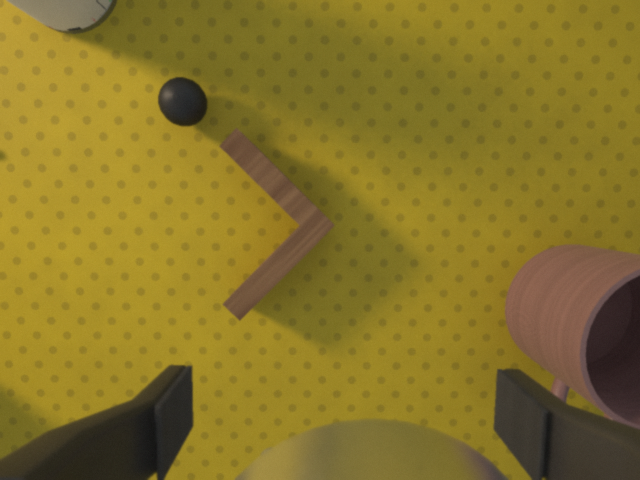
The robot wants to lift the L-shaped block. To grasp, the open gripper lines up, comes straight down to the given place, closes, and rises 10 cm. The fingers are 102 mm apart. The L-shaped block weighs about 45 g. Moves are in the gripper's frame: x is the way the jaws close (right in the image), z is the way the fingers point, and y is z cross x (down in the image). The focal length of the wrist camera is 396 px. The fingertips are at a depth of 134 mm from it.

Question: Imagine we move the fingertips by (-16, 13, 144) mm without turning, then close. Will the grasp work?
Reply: No.

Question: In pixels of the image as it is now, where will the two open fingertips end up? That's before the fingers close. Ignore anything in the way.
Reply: (234, 313) and (379, 315)

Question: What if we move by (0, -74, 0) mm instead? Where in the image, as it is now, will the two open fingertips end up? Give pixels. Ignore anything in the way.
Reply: (189, 175) and (507, 180)

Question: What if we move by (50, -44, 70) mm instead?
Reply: (334, 245) and (535, 248)

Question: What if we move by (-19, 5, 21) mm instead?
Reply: (160, 382) and (420, 385)

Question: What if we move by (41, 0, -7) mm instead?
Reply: (315, 408) and (632, 412)

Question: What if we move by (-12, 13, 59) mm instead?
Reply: (206, 361) and (414, 363)

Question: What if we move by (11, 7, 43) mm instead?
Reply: (247, 362) and (474, 365)
